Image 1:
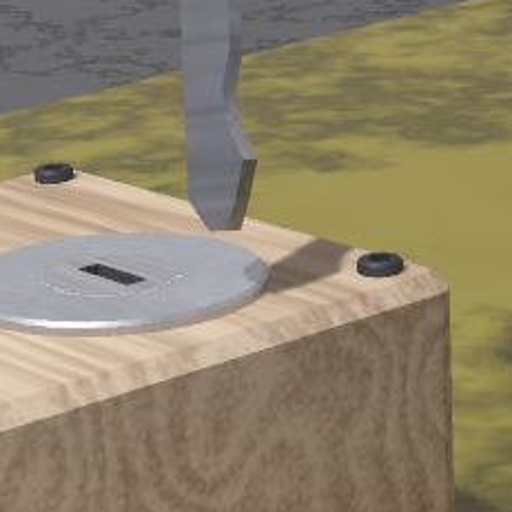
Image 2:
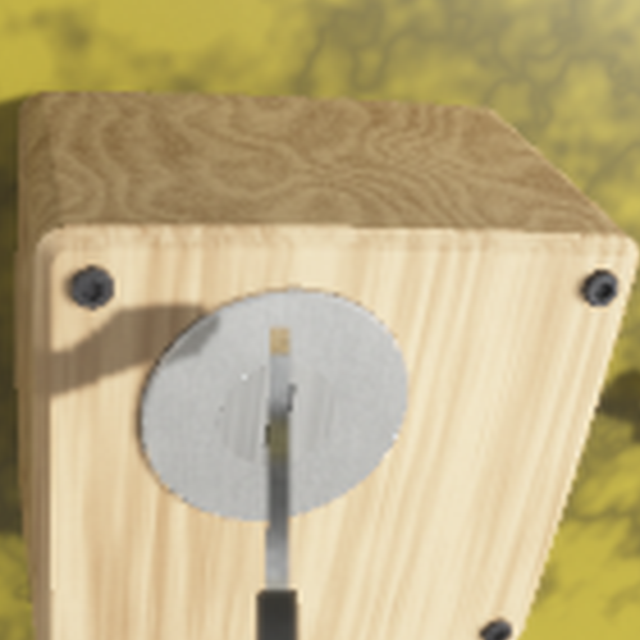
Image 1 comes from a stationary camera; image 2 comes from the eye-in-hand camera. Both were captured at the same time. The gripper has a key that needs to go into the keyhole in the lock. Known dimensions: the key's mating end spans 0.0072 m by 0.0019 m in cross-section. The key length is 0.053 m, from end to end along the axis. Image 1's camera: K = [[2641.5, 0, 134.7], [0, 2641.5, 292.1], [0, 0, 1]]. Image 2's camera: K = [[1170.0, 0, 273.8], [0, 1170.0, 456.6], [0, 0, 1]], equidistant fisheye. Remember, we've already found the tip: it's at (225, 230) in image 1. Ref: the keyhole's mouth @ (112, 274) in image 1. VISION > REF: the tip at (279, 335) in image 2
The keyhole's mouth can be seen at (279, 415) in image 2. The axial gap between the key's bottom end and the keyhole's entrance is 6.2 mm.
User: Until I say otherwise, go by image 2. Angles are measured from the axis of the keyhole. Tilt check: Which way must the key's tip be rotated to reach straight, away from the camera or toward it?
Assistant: The tip must be rotated 7° away from the camera.

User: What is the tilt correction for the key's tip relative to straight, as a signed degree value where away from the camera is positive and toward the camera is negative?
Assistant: +7°

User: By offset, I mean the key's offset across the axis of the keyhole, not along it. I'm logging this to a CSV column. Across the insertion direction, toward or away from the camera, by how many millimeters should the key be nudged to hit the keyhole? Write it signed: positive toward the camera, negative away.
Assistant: -13.5

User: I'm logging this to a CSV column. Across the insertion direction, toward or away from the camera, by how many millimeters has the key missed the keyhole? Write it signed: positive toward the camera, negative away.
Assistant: 13.5

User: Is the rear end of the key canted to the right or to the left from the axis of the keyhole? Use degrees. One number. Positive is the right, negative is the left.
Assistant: -17

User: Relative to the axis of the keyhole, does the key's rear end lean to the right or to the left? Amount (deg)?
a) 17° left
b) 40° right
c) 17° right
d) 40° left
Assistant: a

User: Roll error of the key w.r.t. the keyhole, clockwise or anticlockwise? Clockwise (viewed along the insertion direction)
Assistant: Anticlockwise

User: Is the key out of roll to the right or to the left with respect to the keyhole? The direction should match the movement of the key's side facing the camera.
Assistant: Left
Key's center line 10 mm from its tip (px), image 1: (220, 121)
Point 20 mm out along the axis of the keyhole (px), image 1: (99, 68)
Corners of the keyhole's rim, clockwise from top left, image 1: (76, 269), (97, 263), (148, 279), (127, 285)
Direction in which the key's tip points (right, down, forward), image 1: [0.04, 1.00, -0.01]
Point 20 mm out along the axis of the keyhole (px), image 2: (328, 534)
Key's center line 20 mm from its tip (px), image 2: (278, 498)
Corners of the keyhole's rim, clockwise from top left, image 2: (271, 384), (295, 384), (286, 445), (263, 446)
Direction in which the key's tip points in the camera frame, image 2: [0.01, -0.76, 0.66]
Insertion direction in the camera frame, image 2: [-0.23, -0.59, 0.78]
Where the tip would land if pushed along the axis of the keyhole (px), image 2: (265, 304)
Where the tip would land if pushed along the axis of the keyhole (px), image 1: (228, 296)
